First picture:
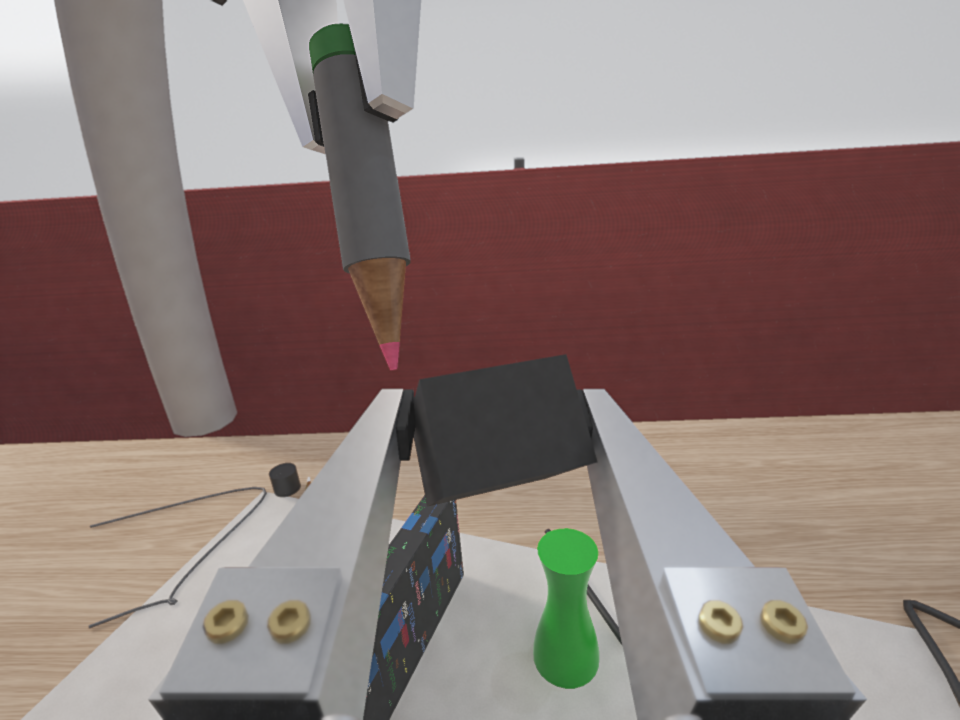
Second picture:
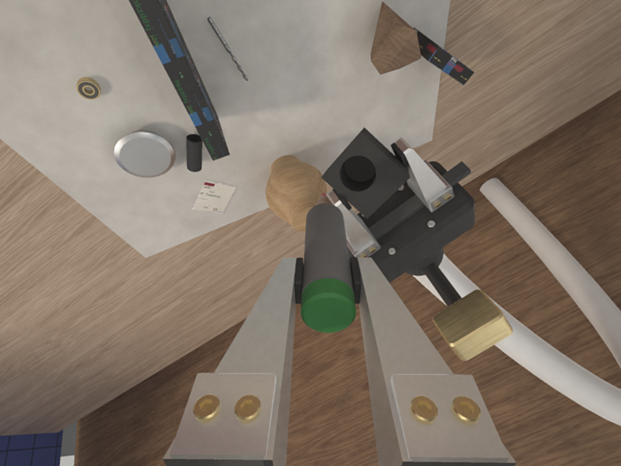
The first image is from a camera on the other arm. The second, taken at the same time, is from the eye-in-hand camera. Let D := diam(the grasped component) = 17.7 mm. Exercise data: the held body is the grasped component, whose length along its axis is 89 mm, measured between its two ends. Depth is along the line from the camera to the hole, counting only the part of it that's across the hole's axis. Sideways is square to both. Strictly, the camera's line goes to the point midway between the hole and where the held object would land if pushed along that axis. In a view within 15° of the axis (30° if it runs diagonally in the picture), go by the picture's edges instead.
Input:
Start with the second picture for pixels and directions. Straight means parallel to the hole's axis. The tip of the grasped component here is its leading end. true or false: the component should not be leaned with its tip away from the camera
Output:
false
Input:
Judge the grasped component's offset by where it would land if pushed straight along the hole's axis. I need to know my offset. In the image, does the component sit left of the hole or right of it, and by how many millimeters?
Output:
Left of it, 11 mm
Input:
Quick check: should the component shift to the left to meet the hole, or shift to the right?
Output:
It should shift to the right.
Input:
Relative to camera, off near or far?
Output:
Far
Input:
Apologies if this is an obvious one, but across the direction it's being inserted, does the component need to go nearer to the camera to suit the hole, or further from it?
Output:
nearer
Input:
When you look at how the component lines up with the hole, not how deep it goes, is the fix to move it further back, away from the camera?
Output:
No
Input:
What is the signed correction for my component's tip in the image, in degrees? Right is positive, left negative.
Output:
13.9°
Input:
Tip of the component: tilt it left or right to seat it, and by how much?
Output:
Right by 13.9°
